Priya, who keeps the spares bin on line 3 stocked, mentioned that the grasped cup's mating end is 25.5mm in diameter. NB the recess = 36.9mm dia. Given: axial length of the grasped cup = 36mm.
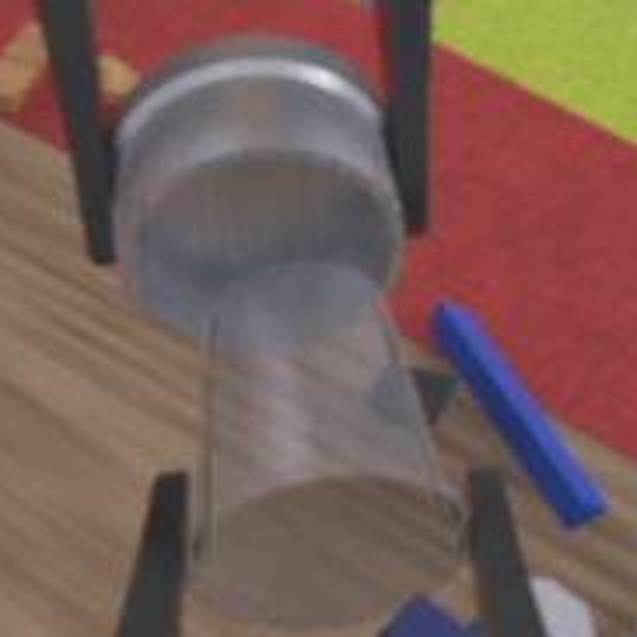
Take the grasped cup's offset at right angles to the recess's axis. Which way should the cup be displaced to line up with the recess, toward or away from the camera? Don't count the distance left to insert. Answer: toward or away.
toward

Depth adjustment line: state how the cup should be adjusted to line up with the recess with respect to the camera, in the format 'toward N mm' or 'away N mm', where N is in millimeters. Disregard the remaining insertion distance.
toward 3.5 mm

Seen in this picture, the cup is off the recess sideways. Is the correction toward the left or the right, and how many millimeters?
Toward the left, 3.3 mm

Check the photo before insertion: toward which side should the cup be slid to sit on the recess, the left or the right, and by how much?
The left, 3.3 mm

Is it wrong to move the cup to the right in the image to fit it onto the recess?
Yes
